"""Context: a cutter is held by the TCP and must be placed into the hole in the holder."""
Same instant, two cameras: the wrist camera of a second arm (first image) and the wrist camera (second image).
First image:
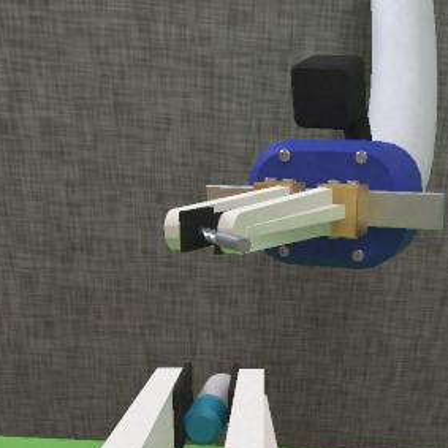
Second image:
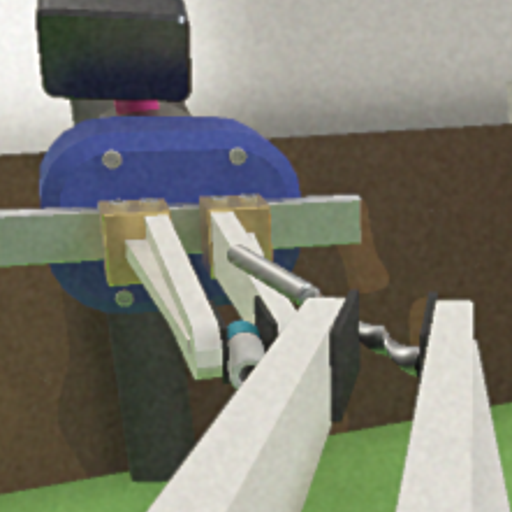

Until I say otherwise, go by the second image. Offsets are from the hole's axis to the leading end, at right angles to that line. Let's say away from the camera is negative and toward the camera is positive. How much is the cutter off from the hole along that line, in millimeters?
+29.2 mm

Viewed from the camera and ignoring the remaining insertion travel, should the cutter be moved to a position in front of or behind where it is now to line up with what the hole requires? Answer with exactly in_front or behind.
behind

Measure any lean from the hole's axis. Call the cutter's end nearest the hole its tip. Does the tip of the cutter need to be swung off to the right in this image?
Yes.

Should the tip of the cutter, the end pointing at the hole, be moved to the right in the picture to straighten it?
Yes

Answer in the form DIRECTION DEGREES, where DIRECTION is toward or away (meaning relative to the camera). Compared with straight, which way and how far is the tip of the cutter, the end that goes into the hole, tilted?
toward 6

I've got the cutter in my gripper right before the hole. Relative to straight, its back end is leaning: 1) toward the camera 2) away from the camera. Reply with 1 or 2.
2

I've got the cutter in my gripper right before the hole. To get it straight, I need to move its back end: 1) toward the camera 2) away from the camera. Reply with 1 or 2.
1
